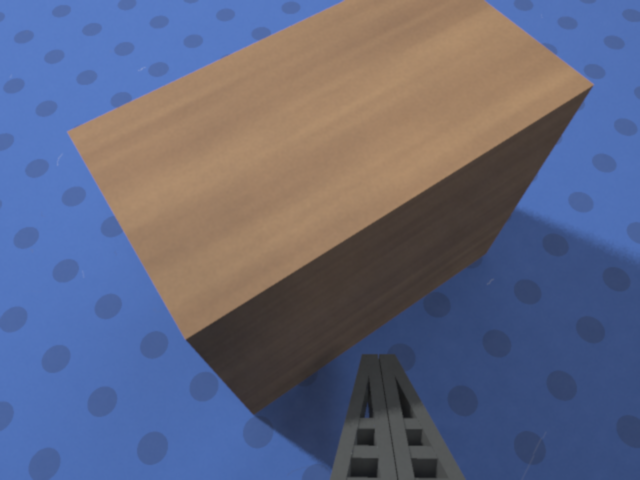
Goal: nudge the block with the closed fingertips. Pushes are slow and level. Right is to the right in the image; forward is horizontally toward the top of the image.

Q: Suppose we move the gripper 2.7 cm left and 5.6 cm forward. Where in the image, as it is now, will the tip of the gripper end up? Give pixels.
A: (262, 150)

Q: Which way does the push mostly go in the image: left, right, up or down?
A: up

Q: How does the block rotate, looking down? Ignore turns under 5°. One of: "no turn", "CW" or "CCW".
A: CW
